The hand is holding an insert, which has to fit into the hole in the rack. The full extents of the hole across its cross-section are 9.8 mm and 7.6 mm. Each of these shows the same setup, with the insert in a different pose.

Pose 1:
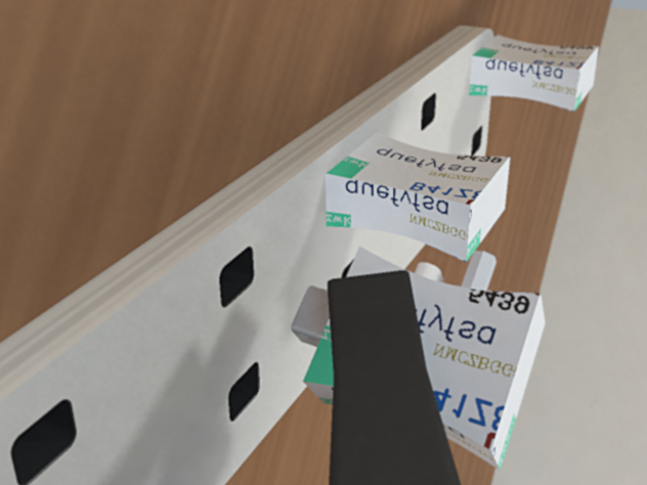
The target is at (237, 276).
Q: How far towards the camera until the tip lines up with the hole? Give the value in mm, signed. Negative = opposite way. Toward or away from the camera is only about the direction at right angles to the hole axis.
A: 6.6

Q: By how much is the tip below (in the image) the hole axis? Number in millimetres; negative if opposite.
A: 2.4
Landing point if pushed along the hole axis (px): (250, 295)

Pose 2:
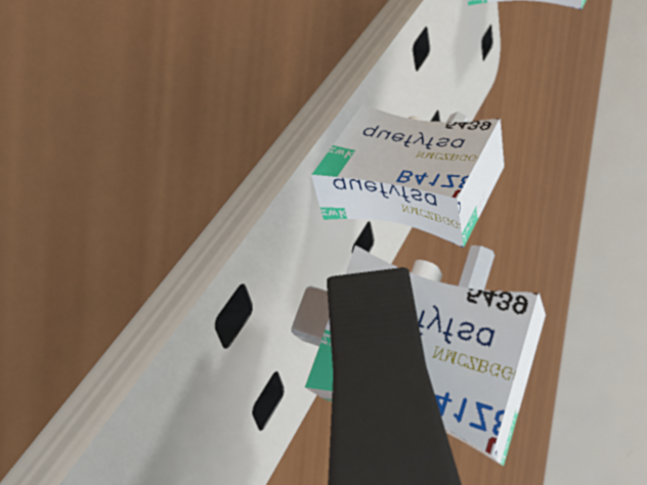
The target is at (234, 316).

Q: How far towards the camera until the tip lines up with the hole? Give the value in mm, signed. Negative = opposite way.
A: 2.6

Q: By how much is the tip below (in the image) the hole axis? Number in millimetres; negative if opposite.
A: -3.7
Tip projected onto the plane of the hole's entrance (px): (247, 297)

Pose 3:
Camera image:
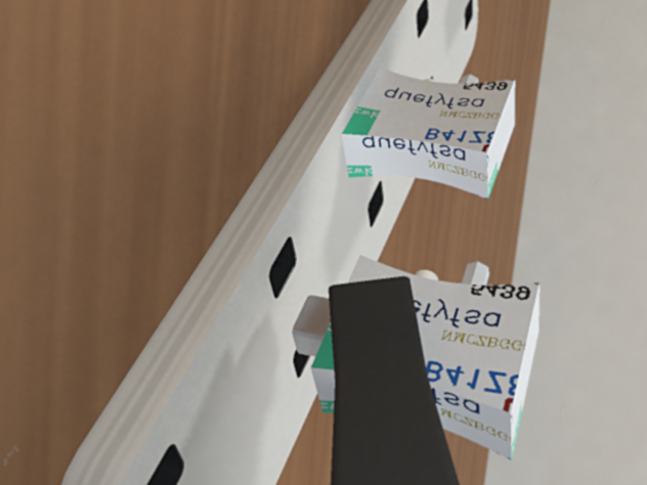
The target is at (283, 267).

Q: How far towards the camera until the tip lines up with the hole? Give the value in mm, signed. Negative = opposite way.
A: -6.0

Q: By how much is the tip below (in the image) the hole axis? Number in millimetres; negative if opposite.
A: 8.7
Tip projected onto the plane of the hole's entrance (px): (258, 312)

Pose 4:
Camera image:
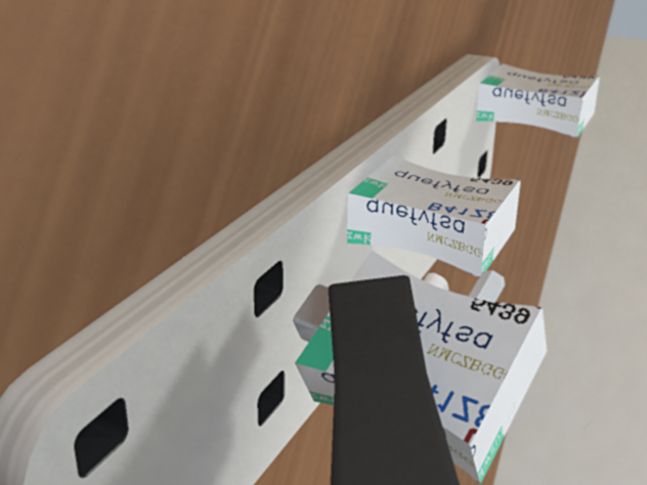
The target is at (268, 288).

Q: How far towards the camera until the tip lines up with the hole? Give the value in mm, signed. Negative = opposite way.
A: -2.5

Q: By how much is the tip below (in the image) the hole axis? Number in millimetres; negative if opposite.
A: 1.6
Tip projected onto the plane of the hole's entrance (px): (260, 295)
